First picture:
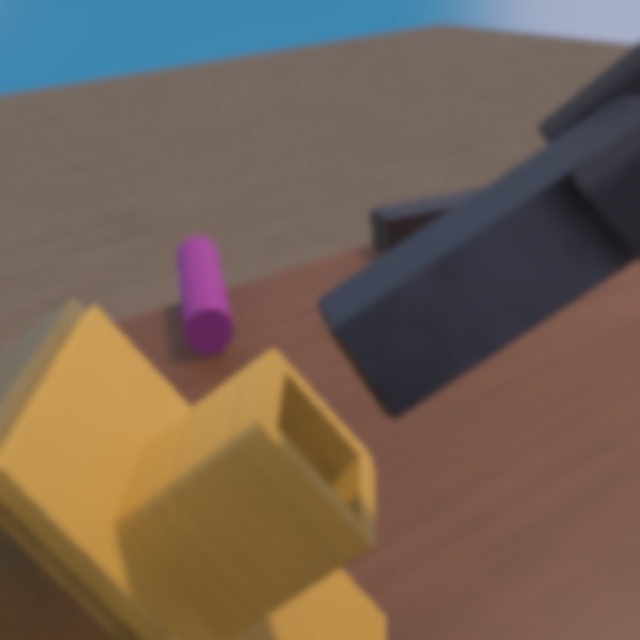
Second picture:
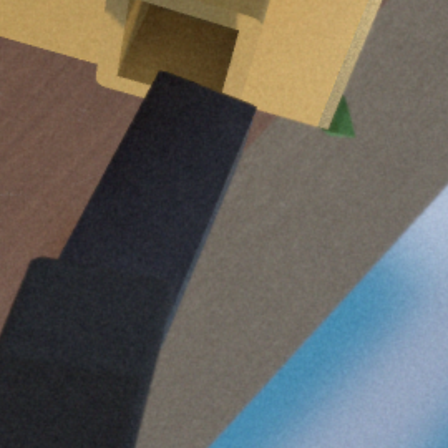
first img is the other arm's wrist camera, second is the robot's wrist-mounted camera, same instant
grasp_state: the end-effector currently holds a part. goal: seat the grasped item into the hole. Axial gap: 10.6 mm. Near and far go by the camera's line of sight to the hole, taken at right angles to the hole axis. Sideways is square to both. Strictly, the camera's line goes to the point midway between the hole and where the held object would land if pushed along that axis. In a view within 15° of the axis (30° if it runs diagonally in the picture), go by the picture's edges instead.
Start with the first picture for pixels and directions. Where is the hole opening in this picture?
(320, 441)
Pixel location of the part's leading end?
(350, 360)
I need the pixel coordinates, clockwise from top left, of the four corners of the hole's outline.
(285, 370), (359, 454), (359, 519), (276, 428)
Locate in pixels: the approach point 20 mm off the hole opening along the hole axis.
(440, 357)
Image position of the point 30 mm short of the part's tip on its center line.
(544, 231)
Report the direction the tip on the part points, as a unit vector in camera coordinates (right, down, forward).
[-0.83, 0.56, 0.04]
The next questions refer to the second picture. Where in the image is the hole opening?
(176, 53)
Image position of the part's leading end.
(204, 111)
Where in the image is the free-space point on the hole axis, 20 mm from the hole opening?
(141, 143)
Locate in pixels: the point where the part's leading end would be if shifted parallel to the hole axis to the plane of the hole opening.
(219, 66)
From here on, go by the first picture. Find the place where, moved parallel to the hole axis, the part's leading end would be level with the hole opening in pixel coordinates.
(288, 405)
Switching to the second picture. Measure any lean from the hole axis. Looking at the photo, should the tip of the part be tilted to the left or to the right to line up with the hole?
To the left.
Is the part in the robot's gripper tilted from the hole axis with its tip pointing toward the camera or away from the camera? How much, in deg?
toward, 11°
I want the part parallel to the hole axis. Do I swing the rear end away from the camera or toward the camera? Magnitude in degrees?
toward, 11°
